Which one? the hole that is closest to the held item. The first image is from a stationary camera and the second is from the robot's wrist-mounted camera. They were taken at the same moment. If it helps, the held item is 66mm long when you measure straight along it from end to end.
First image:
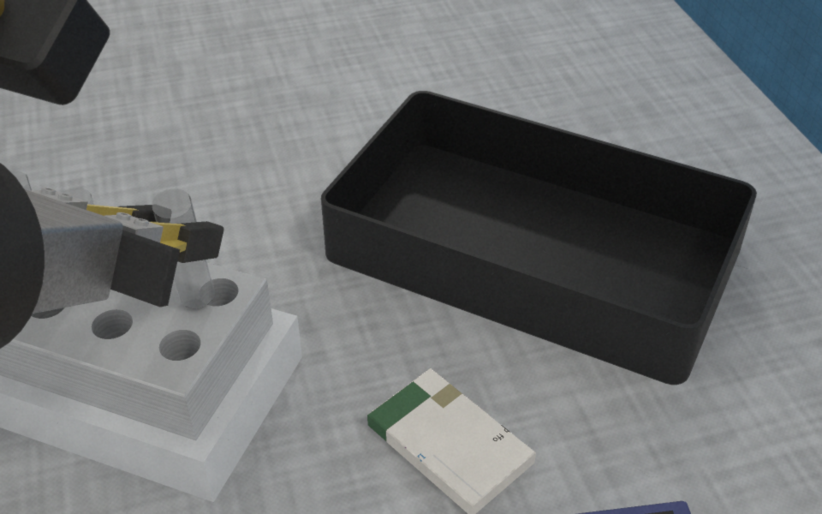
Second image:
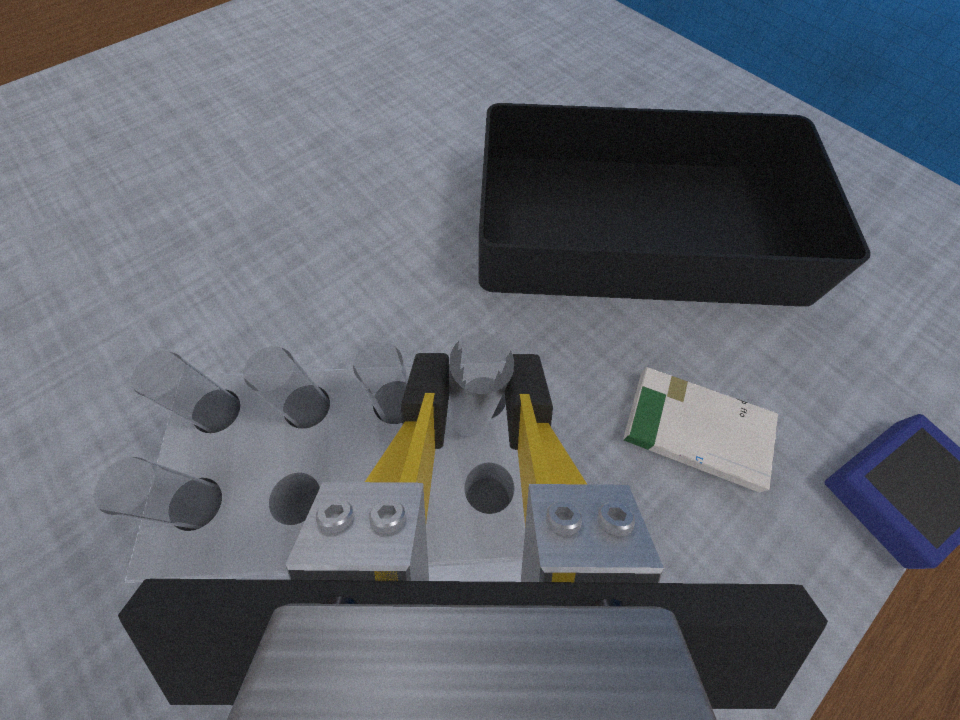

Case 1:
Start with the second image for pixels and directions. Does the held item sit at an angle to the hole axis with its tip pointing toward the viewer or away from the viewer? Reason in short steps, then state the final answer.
If it were straight, the held item would be seen about 19° from end-on
It's seen about 12° from end-on
Its back end leans 19 - 12 = 7° toward the viewer, so its tip points away from the viewer
=> Away

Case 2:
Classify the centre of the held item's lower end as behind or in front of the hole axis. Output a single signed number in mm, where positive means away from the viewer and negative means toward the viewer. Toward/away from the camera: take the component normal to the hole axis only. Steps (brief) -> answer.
The second image: tip at (469, 415), hole at (483, 397)
The first image: tip at (197, 295), hole at (218, 292)
Let g be the gap along the axis, d the offset away from the second image's camera, and s the offset to the right in the second image
s ≈ -5.8 mm
In the second image it looks -7.2 mm out along the axis: 0.36 g + 0.93 d + 0.04 s = -7.2
In the first image it looks 0.2 mm out along the axis: 0.71 g + 0.54 d - 0.45 s = 0.2
Solving: g = 3.3 mm, d = -8.8 mm
=> -8.8

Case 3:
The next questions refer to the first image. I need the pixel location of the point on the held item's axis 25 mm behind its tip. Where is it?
(188, 263)

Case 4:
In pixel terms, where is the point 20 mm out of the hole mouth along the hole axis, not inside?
(212, 261)

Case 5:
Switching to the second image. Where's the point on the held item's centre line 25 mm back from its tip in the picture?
(472, 400)

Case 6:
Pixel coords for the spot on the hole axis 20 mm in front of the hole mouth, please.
(484, 378)

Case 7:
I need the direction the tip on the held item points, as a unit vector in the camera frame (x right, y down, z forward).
[-0.07, 0.32, 0.94]

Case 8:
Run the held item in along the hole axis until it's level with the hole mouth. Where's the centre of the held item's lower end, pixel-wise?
(469, 418)

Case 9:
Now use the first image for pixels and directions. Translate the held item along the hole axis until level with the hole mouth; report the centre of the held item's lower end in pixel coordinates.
(198, 300)

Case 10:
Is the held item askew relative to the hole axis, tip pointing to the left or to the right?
Right

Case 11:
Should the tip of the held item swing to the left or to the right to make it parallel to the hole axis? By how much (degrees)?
2° left
